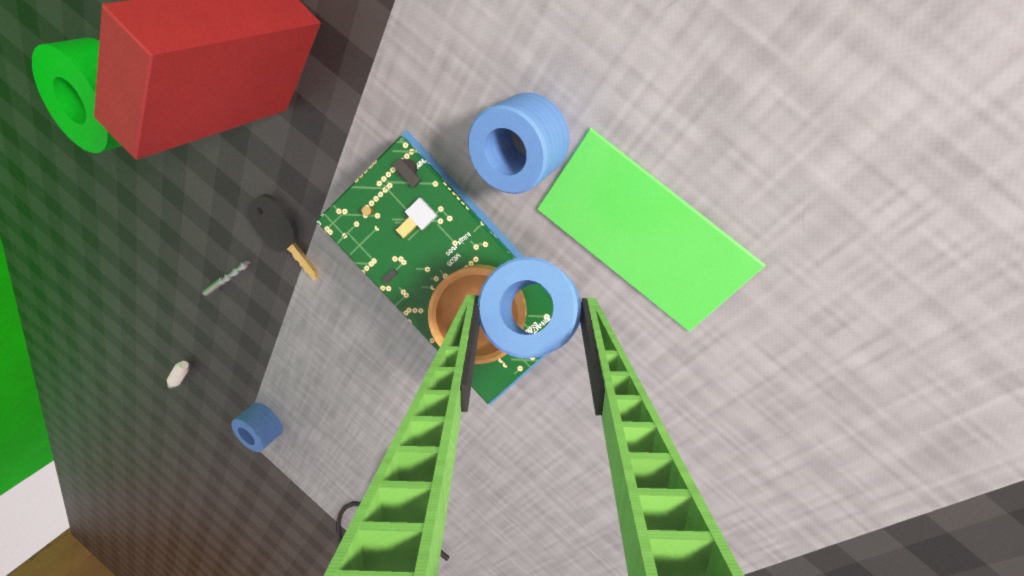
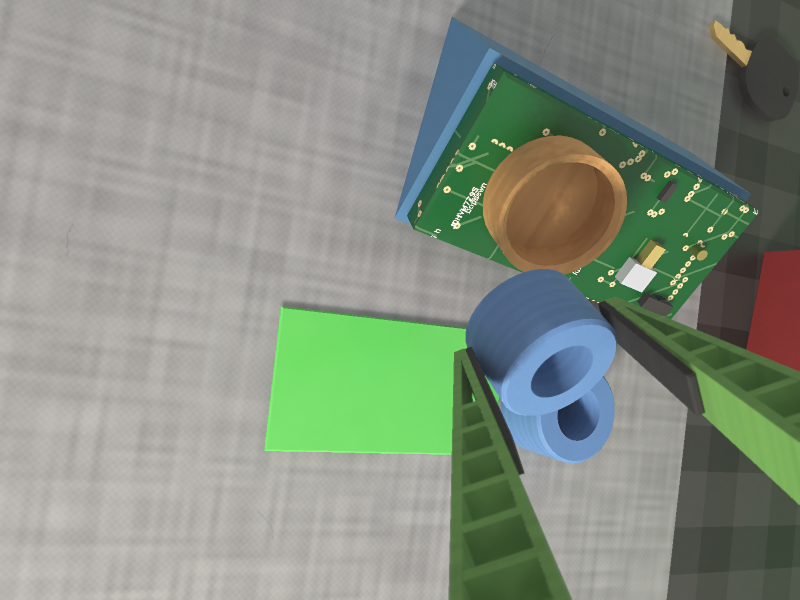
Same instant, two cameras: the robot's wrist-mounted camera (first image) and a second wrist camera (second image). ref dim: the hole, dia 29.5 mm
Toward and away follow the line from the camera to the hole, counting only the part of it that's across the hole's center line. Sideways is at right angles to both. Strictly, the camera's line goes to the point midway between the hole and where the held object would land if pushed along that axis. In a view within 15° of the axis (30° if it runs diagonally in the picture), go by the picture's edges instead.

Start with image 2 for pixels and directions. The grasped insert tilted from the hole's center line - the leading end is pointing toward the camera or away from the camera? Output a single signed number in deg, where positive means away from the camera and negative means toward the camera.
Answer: -12
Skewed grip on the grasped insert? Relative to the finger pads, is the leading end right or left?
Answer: left
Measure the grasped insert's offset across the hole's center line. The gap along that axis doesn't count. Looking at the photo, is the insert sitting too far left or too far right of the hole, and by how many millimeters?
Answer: Too far left, 22 mm
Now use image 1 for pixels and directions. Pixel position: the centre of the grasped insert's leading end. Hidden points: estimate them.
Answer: (535, 308)
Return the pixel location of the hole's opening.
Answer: (476, 316)
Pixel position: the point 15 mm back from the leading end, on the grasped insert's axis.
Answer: (528, 307)
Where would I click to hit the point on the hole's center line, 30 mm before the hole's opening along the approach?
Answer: (463, 333)
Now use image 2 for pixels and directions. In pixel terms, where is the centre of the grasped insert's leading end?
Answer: (520, 318)
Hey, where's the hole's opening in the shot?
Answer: (563, 218)
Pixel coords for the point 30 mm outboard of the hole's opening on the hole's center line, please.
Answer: (618, 280)
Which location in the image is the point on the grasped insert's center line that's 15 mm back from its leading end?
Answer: (553, 361)
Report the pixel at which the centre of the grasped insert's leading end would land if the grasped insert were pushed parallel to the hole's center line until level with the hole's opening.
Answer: (490, 269)
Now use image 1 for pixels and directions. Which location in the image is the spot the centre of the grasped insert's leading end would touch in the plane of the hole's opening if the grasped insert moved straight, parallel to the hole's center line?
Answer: (537, 298)
